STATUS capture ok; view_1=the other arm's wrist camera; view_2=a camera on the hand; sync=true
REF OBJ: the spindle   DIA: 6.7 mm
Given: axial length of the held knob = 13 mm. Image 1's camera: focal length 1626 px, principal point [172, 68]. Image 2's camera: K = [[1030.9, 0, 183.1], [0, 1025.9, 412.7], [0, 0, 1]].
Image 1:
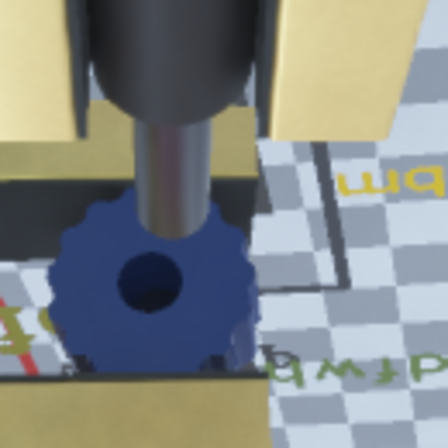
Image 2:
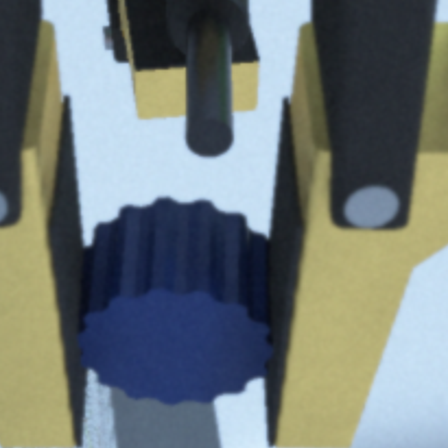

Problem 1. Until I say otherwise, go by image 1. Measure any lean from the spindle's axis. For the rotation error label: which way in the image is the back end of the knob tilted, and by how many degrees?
Right, 5°
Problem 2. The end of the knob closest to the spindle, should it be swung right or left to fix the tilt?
It should be swung right.
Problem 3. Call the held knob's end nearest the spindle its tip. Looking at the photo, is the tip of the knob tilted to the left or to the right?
To the left.
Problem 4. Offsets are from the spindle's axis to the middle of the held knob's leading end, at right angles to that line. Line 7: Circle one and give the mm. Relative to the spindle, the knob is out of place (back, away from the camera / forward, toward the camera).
Back, away from the camera, 3.9 mm
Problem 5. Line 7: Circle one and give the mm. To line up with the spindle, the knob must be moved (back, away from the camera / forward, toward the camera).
Forward, toward the camera, 3.9 mm
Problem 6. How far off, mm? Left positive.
2.3 mm
